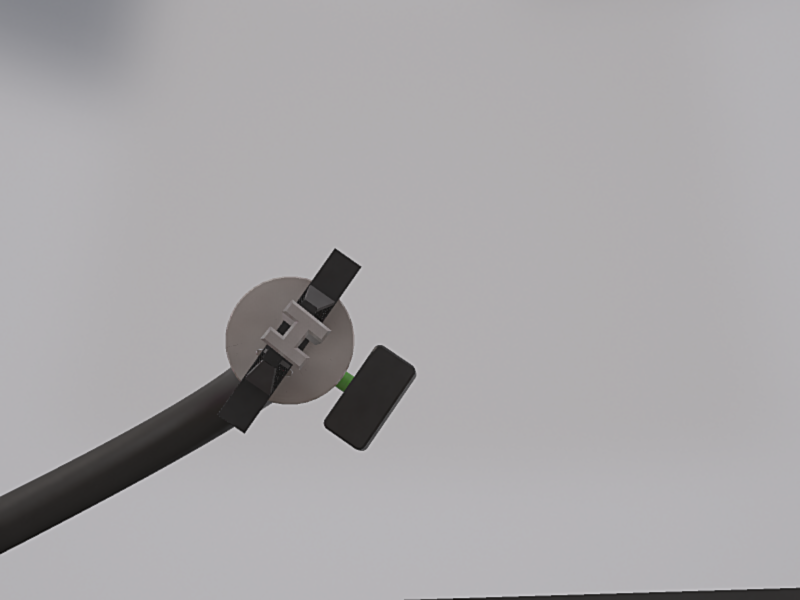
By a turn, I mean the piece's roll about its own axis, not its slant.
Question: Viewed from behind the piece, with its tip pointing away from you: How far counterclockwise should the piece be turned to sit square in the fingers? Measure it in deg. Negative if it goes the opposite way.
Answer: -3.7
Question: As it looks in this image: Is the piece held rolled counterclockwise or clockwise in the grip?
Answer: Clockwise
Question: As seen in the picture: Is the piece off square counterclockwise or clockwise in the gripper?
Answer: Clockwise
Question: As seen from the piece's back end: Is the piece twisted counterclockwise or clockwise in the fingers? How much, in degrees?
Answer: 3.7 degrees counterclockwise
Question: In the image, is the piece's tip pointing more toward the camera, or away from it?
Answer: Toward
